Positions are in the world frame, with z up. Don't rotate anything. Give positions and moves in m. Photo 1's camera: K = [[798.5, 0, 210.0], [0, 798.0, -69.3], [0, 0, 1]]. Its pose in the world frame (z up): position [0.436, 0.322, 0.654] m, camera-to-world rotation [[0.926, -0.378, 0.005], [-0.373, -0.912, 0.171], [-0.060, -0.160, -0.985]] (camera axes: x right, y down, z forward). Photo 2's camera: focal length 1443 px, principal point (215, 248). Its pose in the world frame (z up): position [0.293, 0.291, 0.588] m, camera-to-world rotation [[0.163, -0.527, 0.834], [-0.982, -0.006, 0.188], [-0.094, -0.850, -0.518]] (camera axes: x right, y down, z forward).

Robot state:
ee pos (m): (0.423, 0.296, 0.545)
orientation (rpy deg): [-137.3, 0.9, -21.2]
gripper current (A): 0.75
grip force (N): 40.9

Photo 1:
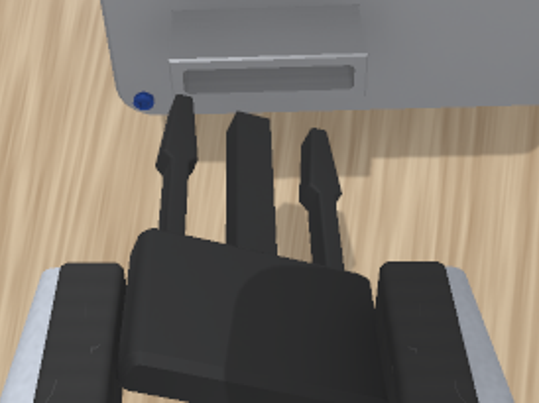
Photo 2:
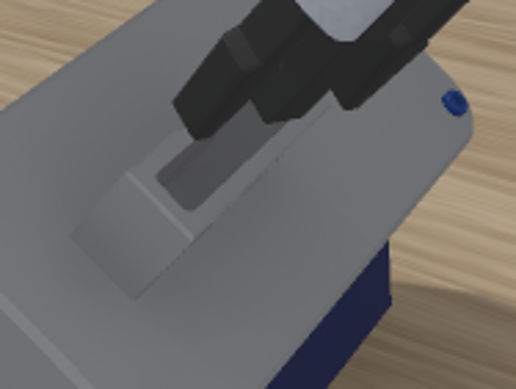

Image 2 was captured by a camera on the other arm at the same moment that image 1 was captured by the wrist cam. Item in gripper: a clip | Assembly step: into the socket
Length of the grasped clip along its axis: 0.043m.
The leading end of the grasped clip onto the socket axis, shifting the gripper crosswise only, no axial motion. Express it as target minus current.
(0.003, -0.001, 0.000)
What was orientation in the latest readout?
[-137.3, 0.9, -21.2]
